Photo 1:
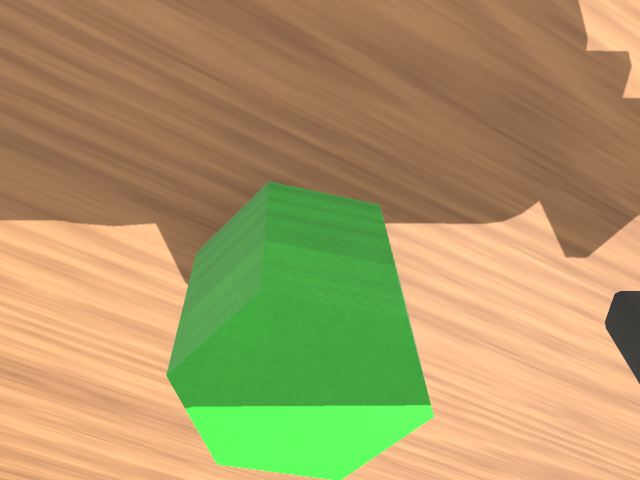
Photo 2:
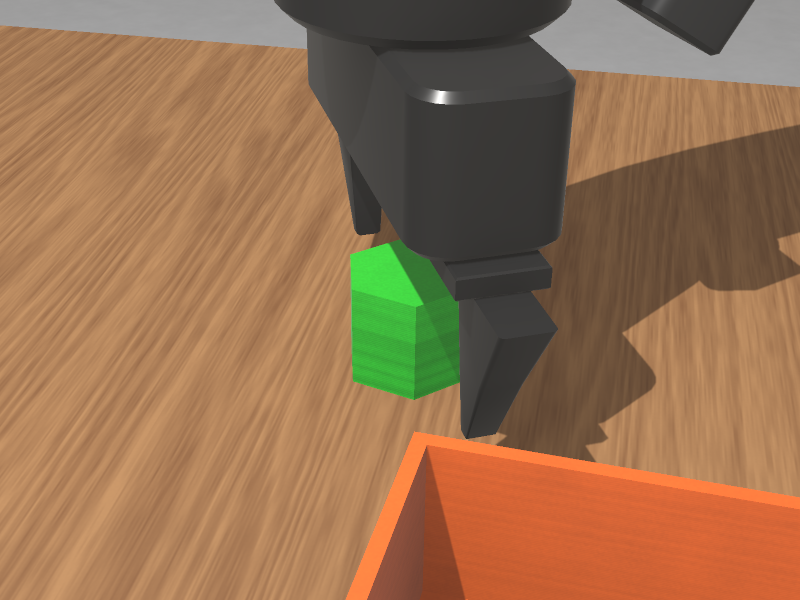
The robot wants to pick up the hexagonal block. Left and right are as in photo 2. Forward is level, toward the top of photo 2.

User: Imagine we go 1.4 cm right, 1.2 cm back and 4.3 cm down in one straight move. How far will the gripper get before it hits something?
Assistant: About 1.5 cm
